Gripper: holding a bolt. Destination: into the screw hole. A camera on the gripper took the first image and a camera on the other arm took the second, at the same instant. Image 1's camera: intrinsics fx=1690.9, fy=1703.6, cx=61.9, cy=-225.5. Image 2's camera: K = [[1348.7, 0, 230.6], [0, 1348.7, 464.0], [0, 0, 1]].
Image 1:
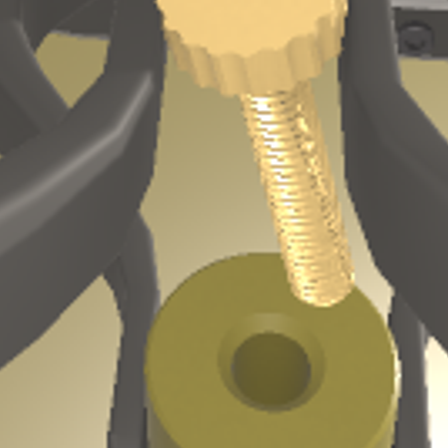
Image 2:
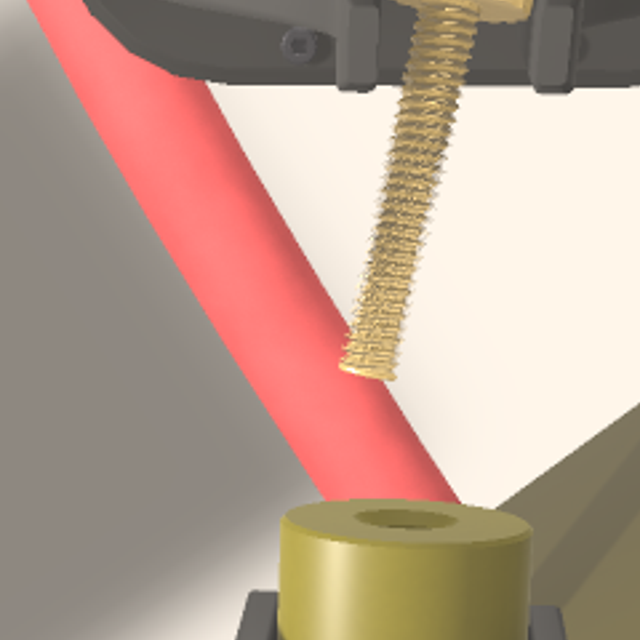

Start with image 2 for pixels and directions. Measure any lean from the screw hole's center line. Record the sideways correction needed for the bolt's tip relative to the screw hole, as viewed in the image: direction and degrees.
Right, 11°

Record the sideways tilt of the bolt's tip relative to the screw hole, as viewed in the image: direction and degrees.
Left, 11°

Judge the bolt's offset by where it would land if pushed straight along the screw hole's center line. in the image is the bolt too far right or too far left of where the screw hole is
too far left

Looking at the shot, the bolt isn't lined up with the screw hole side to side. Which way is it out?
Left
